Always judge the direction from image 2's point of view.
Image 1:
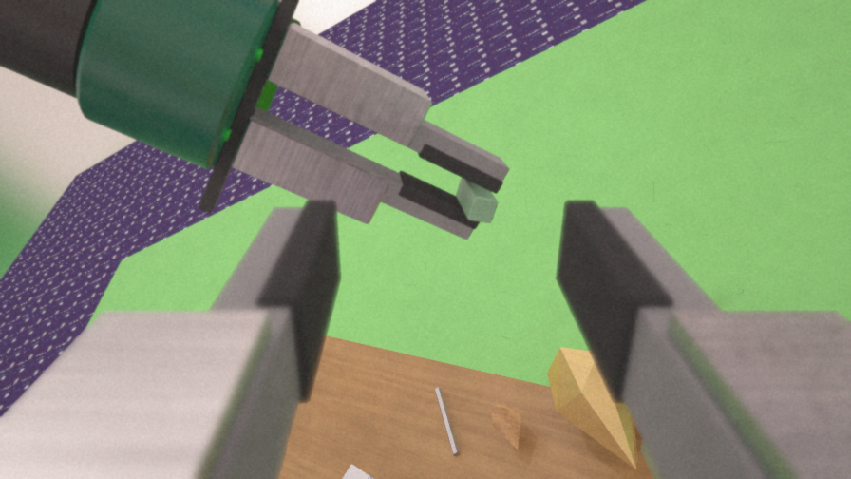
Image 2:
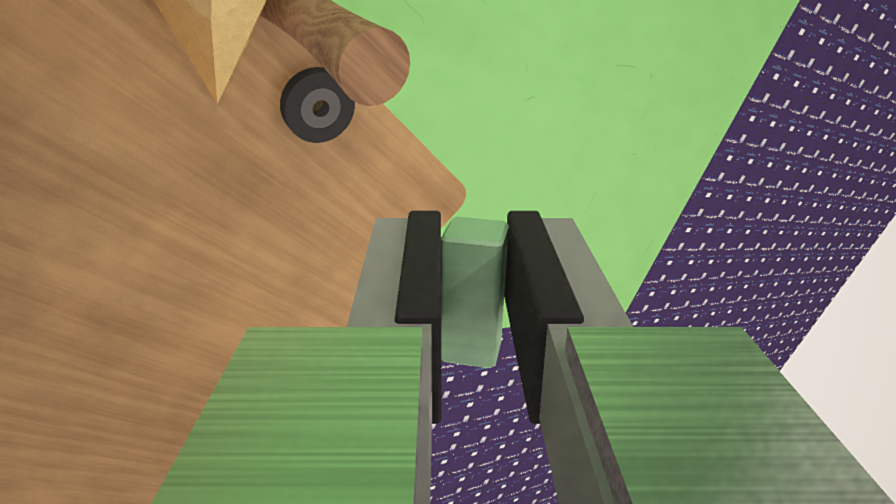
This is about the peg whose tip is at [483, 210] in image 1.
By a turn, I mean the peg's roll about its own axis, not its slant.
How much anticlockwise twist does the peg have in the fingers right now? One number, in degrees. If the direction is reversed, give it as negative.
-13
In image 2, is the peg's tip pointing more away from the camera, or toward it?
away
